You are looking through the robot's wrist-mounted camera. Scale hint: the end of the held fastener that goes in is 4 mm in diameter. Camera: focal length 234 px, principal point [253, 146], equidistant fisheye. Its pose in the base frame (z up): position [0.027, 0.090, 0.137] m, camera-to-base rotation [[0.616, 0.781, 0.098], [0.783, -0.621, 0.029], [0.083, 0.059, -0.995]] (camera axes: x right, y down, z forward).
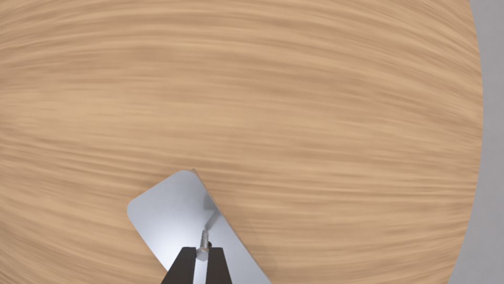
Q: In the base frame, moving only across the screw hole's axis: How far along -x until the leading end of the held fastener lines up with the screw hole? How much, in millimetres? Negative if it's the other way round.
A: -7.6
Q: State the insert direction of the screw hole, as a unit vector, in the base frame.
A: [0.00, 0.00, -1.00]
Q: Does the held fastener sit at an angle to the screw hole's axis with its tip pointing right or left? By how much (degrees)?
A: Left, 4 degrees
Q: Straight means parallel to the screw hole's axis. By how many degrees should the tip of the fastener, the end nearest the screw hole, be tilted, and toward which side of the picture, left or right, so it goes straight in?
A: 4° to the right
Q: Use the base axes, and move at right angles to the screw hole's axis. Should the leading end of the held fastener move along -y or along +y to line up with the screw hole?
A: -y
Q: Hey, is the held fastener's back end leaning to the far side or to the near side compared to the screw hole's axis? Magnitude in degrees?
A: Far side, 5 degrees
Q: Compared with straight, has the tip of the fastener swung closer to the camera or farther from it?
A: closer
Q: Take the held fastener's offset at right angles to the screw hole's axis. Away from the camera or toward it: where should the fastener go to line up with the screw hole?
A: Away from it
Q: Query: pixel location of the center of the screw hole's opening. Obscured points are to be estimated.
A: [207, 245]
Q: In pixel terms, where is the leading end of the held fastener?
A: [205, 232]
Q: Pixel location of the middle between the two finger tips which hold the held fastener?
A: [202, 250]
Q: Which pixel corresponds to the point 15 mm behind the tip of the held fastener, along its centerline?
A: [203, 247]
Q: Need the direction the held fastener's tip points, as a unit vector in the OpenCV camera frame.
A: [-0.12, -0.16, 0.98]
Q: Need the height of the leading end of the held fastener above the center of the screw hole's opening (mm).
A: 3.0 mm
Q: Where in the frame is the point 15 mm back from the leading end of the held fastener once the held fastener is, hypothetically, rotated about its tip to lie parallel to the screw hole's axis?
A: [202, 244]
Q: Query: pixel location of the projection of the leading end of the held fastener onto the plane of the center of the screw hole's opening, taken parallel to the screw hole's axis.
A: [206, 230]
